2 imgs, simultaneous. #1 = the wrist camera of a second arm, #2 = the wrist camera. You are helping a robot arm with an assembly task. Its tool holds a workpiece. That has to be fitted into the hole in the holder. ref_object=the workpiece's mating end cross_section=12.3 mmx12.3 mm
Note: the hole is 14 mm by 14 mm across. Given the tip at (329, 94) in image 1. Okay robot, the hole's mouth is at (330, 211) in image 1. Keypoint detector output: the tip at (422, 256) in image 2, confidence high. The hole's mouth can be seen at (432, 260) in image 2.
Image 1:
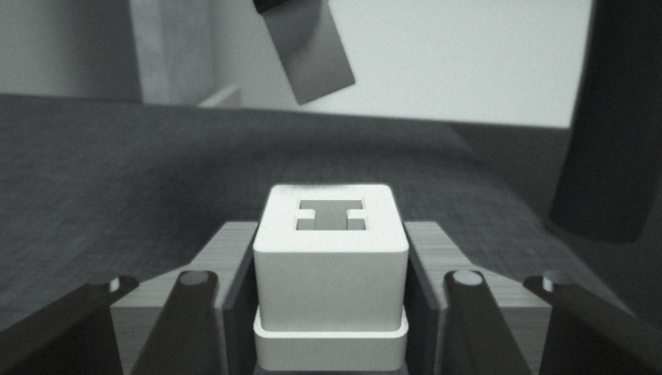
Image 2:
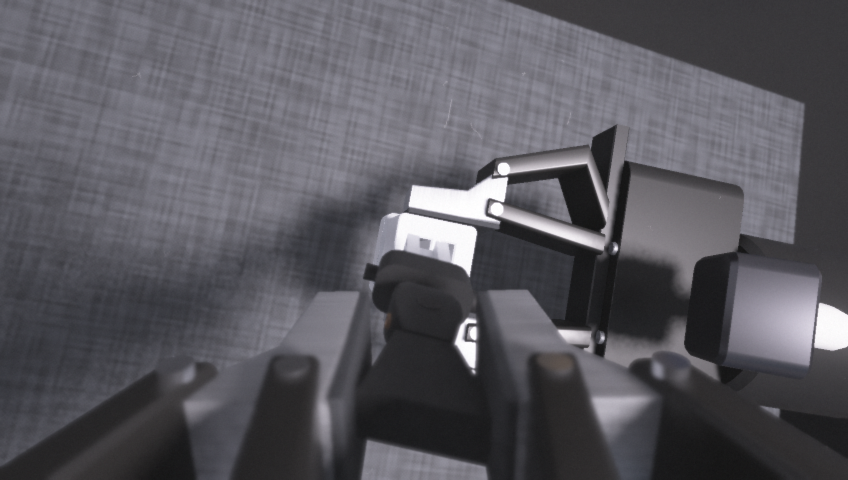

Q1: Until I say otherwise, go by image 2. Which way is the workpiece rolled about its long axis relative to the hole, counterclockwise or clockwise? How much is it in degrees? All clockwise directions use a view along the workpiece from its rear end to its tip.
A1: clockwise, 3°
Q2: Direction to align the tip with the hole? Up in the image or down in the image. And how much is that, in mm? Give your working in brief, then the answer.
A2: Tip at (422, 256), hole at (432, 260)
Gap along the axis ≈ 22.8 mm
Pushed straight in, it lands at (405, 256)
Its miss has a component of 4.3 px up in the image
Scale that way ≈ 2.91 px/mm
Offset = 4.3 / 2.91 = 1.5 mm
Answer: down, 1.5 mm
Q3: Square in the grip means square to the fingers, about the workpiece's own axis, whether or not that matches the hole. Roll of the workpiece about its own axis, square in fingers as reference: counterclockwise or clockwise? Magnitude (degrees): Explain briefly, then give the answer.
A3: Across its tip, its midline runs from (403, 251) to (441, 261)
Square in the fingers, that would run from (402, 256) to (442, 256)
So it's rolled about 16° clockwise
Answer: clockwise, 16°
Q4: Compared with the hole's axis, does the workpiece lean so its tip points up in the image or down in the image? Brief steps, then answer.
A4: Tip at (422, 256)
50 mm back along its center line: (423, 337)
If it were straight, that would be at (485, 257)
The difference has a component of 80.8 px down in the image
At about 4.96 px/mm, that's 80.8 / 4.96 = 16.3 mm
Its rear end leans asin(16.3 / 50) = 19° that way, so its tip points up in the image
Answer: up
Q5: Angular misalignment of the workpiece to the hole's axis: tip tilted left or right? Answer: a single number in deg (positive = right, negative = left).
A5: 14
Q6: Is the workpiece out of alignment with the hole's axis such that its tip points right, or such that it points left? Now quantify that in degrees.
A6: right, 14°
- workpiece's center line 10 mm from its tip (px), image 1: (312, 47)
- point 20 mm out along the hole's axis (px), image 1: (330, 119)
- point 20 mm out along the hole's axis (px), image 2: (450, 261)
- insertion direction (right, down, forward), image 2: [-0.26, 0.03, 0.97]
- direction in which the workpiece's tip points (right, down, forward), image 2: [-0.01, -0.30, 0.95]
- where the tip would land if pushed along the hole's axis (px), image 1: (329, 192)
